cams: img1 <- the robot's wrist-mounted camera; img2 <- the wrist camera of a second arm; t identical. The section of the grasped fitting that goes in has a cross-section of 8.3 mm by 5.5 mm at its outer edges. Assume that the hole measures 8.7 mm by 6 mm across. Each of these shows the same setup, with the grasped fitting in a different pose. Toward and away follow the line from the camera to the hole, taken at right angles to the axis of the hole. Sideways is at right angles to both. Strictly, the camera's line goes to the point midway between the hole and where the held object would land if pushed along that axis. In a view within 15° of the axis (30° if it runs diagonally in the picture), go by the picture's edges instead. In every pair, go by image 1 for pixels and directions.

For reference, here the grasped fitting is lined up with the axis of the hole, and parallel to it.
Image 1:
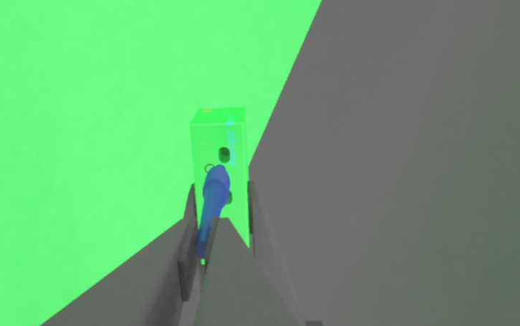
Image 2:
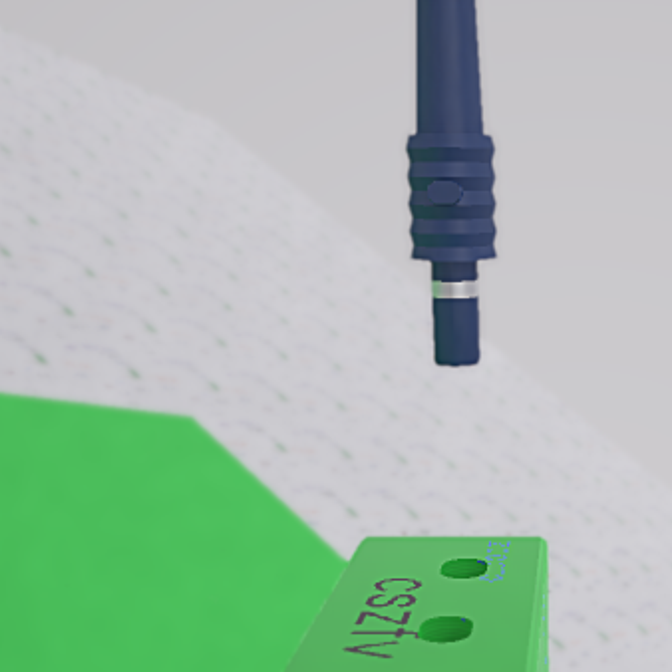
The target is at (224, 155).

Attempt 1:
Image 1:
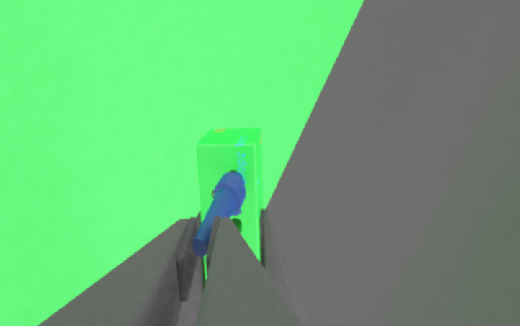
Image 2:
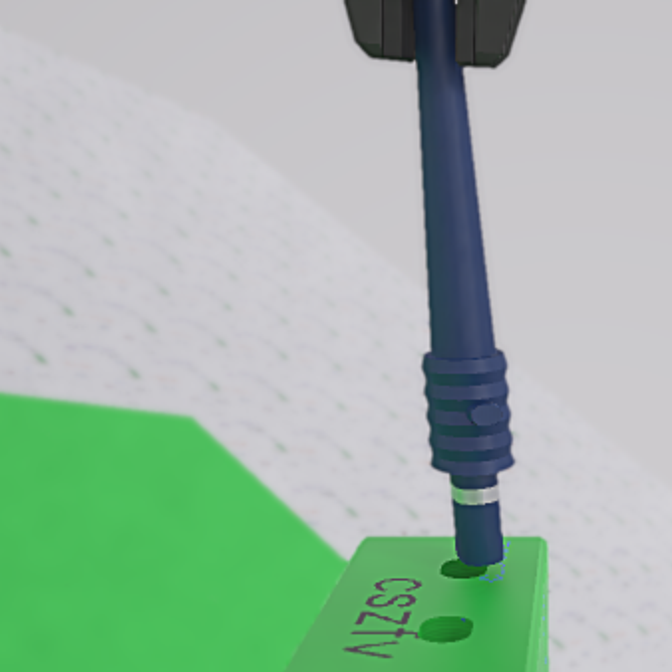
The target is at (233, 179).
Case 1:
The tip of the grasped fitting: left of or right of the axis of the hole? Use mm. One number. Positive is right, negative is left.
2.0
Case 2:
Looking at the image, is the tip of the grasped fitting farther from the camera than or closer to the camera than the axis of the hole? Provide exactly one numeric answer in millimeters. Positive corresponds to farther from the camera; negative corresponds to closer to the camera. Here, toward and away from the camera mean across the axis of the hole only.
-0.8
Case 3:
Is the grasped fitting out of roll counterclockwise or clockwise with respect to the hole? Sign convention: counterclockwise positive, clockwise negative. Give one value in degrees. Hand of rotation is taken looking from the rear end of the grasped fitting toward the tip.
20
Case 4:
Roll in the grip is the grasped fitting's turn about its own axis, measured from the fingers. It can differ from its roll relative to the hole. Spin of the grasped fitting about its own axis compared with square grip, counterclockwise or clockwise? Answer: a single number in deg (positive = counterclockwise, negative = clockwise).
19
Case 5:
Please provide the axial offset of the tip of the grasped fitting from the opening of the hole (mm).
1.5

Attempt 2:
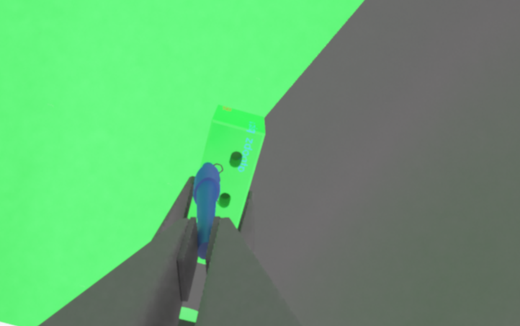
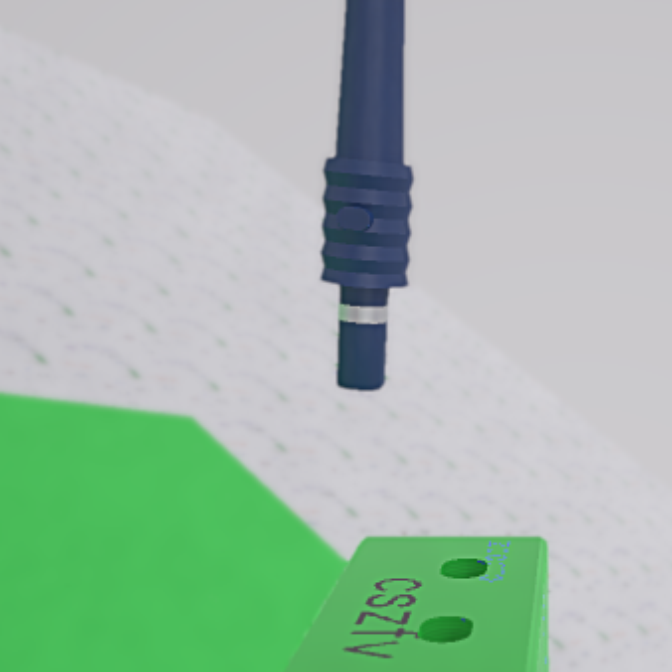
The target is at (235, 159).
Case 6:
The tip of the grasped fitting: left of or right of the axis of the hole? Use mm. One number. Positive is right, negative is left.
-12.0
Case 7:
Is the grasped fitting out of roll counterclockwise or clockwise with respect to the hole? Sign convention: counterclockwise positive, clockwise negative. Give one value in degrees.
-1
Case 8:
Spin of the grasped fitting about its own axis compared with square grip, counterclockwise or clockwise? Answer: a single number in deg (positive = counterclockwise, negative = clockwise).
-18
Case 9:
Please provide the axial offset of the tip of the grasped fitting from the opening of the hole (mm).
23.8

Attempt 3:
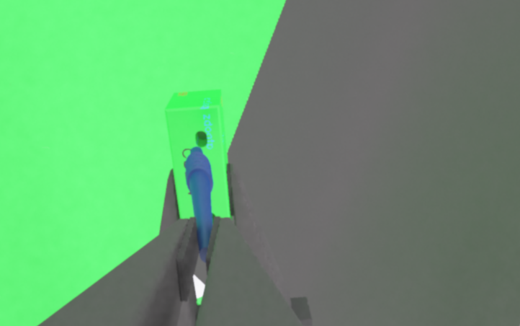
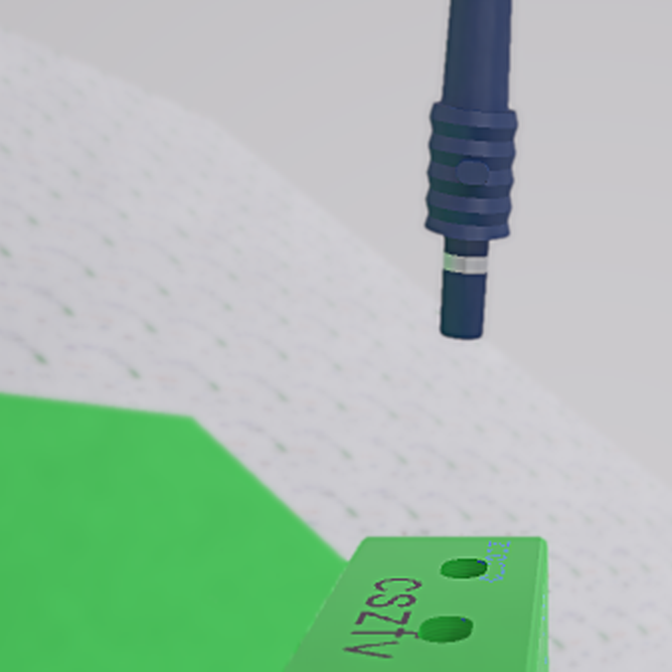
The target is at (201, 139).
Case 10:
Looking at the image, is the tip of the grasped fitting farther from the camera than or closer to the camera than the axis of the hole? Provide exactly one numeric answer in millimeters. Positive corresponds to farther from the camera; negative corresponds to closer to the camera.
-2.5
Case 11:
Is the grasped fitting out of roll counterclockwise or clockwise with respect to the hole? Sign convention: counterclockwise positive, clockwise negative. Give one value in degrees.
6
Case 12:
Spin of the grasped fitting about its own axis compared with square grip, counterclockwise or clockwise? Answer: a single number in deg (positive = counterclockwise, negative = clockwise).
7
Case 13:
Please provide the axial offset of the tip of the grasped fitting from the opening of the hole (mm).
29.9
